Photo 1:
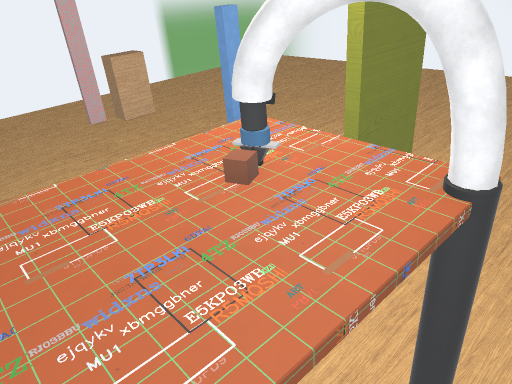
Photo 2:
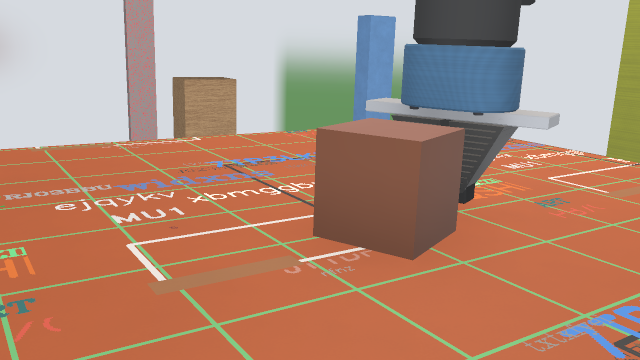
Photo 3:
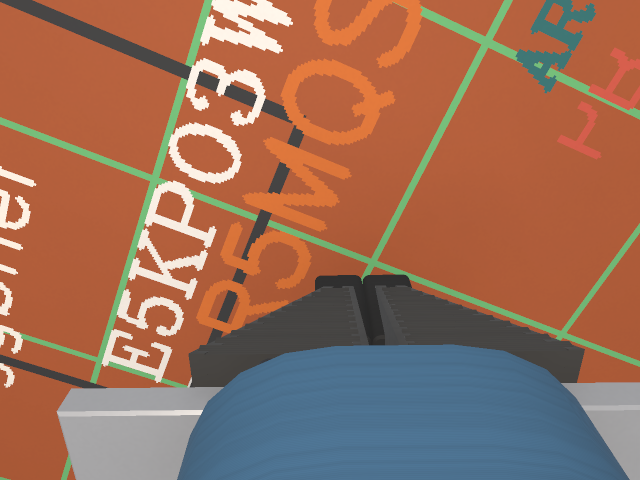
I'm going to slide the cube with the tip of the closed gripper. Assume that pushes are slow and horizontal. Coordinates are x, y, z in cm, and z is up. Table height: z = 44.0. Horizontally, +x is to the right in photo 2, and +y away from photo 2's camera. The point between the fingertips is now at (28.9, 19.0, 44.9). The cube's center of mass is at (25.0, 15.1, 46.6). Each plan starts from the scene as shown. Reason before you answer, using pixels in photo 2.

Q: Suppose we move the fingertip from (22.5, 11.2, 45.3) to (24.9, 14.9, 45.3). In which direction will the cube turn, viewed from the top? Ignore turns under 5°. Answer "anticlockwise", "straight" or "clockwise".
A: Center of mass: (389, 181)
Path: (338, 231) to (386, 208)
Looking along the push, its line passes 0.1 cm right of the center of mass.
That leaves almost no lever to turn it.
Answer: straight

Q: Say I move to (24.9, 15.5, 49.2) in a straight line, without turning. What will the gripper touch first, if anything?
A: Path of the gripper's tip: (450, 197) to (389, 126)
Height above the table: 0.9 cm to 5.2 cm
After 1.8 cm, a finger hits the cube at (387, 119).
Answer: The cube

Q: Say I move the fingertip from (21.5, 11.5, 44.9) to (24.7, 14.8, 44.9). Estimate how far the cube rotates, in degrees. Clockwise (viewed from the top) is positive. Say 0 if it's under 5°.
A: Center of mass: (389, 181)
Path: (314, 236) to (381, 216)
The line of the push goes through the center of mass.
That leaves almost no lever to turn it.
Answer: 0

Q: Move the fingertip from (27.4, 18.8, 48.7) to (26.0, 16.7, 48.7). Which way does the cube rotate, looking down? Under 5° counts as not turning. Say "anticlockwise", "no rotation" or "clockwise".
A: Center of mass: (389, 181)
Path: (429, 128) to (408, 134)
The line of the push goes through the center of mass.
That leaves almost no lever to turn it.
Answer: no rotation

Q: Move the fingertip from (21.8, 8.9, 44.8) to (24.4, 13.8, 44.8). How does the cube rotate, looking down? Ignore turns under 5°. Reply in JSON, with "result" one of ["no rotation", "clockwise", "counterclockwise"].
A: Center of mass: (389, 181)
Path: (321, 264) to (376, 226)
The line of the push goes through the center of mass.
That leaves almost no lever to turn it.
Answer: {"result": "no rotation"}

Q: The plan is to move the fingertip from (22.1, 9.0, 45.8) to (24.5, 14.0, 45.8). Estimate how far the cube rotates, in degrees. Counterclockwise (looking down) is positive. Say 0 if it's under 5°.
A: Center of mass: (389, 181)
Path: (329, 237) to (380, 203)
The line of the push goes through the center of mass.
That leaves almost no lever to turn it.
Answer: 0

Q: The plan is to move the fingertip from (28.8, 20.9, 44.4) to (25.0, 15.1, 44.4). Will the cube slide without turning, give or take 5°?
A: Center of mass: (389, 181)
Path: (440, 196) to (386, 224)
The line of the push goes through the center of mass.
That leaves almost no lever to turn it.
Answer: Yes

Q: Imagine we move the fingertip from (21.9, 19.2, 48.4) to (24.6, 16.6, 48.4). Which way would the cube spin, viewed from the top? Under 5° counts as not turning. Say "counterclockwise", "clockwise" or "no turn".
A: Center of mass: (389, 181)
Path: (323, 129) to (380, 138)
Looking along the push, its line passes 0.8 cm left of the center of mass.
Pushing on the left turns it clockwise.
Answer: clockwise
